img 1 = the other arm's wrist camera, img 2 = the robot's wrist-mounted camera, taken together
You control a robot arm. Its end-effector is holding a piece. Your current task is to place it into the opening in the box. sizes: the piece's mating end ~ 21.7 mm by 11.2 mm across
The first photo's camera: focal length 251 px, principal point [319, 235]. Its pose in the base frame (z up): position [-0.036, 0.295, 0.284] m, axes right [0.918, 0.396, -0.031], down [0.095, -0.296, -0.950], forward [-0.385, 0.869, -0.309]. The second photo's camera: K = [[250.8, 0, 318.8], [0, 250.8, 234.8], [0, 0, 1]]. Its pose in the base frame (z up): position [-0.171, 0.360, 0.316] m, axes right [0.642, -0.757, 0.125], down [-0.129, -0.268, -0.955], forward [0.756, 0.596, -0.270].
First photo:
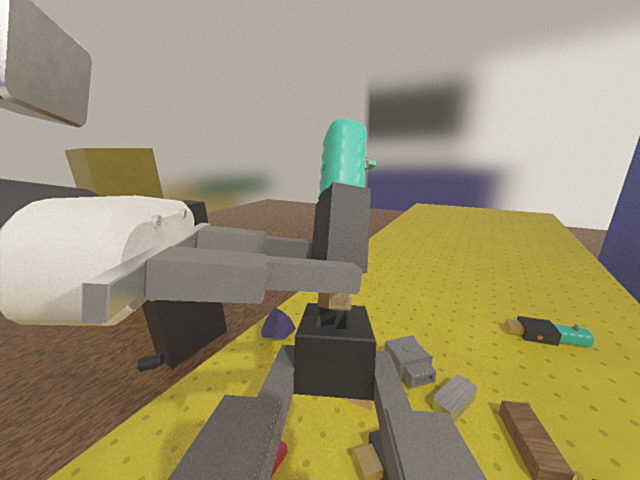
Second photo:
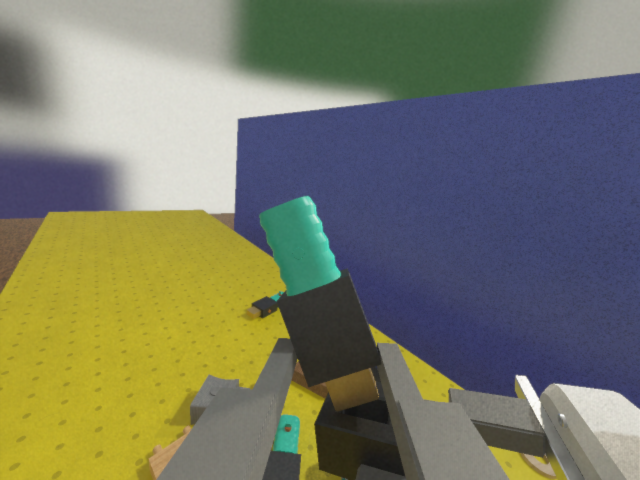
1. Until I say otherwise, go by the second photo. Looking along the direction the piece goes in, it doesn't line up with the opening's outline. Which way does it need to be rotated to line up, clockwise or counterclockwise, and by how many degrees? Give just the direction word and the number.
clockwise 18

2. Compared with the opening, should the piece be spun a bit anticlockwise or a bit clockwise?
clockwise

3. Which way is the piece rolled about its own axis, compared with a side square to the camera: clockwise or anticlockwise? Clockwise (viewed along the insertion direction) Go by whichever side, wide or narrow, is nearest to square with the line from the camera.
Clockwise

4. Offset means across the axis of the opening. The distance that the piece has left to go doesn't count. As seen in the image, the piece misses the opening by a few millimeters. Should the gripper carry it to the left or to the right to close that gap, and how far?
To the right, 3.2 mm

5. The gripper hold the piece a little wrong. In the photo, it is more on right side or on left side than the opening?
Left side

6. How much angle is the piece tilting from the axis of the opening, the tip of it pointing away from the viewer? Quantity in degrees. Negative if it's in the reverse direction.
-7

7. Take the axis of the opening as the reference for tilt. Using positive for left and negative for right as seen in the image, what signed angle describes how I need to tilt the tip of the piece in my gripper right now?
16°
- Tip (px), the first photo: [332, 308]
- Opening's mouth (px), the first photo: [332, 317]
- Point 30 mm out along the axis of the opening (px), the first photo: [334, 257]
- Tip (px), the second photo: [357, 397]
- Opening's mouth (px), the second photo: [364, 405]
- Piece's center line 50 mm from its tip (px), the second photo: [321, 303]
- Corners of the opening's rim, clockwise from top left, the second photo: [344, 390], [390, 400], [387, 422], [337, 410]
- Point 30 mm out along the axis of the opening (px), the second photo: [360, 349]
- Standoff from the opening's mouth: 3.5 mm
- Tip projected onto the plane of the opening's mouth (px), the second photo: [357, 404]
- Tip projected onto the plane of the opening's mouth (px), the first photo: [332, 314]

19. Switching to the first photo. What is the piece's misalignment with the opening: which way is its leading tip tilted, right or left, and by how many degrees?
Left, 2 degrees

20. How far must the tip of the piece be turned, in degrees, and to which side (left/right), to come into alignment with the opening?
2 degrees, right
